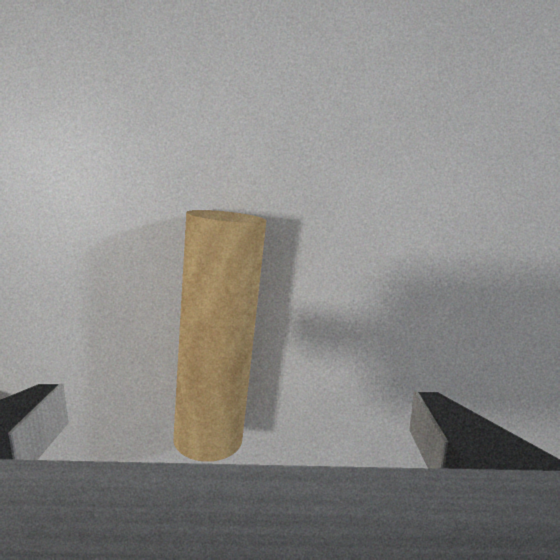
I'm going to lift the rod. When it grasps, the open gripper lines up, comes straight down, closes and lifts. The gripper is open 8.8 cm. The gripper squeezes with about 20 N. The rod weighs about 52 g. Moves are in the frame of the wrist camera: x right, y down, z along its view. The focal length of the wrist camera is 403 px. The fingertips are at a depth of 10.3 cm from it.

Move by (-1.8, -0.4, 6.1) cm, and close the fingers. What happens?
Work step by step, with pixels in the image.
Open fingertips: (102, 346) and (318, 350)
Their height above the table: 3.0 cm
Way in: clear.
The fingers overlap it by 0.2 cm from their tips.
They meet a corner or a slope.
That's too steep for friction to hold.
Answer: It slips out as the fingers close.

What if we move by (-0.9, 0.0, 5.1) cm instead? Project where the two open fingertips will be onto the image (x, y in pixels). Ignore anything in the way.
(114, 362) and (345, 367)

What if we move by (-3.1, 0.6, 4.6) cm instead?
(48, 382) and (286, 387)

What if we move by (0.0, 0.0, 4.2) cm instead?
(128, 367) and (373, 372)

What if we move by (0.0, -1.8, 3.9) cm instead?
(125, 318) and (375, 323)

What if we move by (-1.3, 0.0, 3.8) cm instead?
(87, 369) and (338, 375)

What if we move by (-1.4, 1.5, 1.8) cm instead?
(52, 433) and (345, 439)
